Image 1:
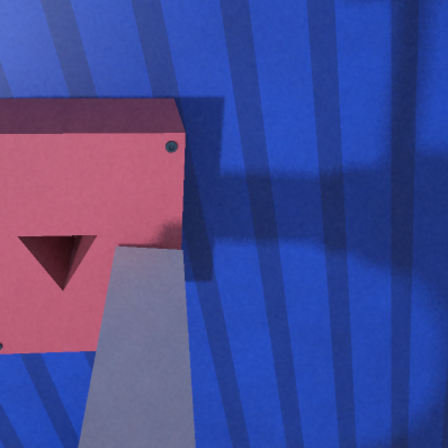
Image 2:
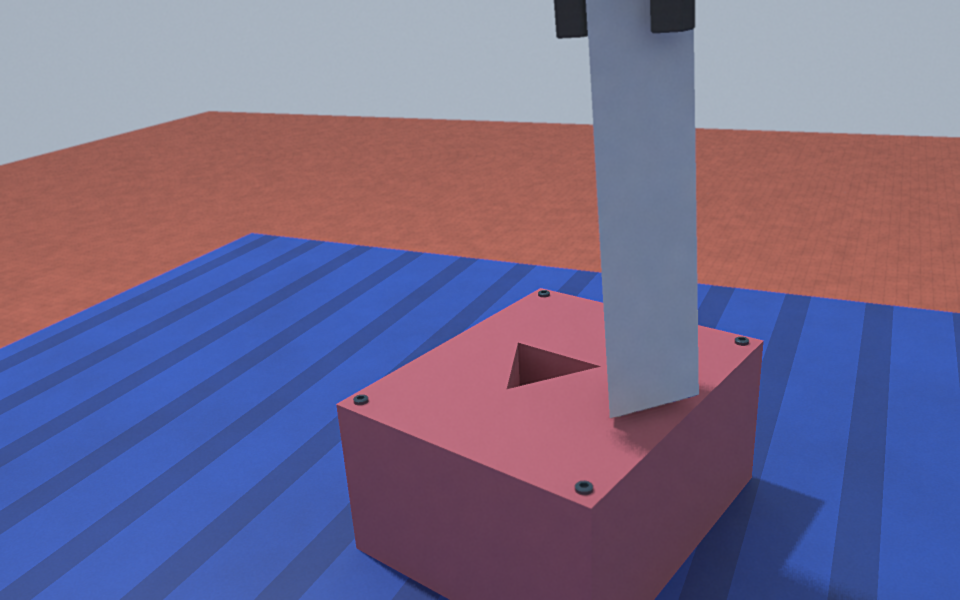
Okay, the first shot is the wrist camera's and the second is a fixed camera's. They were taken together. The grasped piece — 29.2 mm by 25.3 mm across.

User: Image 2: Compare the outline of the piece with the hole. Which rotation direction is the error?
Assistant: Clockwise
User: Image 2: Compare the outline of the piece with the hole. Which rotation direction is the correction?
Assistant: Counterclockwise
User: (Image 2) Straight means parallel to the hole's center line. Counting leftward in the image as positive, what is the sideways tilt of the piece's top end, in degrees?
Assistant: 3°
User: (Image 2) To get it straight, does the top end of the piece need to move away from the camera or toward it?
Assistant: Toward
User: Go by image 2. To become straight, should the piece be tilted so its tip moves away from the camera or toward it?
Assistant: It should be tilted so its tip moves away from the camera.
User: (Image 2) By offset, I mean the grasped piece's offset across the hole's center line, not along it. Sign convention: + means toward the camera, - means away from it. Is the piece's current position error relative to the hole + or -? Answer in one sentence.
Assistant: The error is +.
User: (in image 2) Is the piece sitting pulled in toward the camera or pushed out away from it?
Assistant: Pulled in toward the camera, 23.8 mm.
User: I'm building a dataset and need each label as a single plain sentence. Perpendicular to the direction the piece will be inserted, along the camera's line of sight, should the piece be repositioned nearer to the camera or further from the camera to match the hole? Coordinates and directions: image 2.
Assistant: It should be repositioned further from the camera.
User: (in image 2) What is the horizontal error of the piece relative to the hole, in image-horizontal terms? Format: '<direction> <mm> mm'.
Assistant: right 31.1 mm
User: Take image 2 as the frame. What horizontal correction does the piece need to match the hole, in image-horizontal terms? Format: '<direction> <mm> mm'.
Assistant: left 31.1 mm
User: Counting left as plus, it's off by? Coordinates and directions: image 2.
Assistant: -31.1 mm
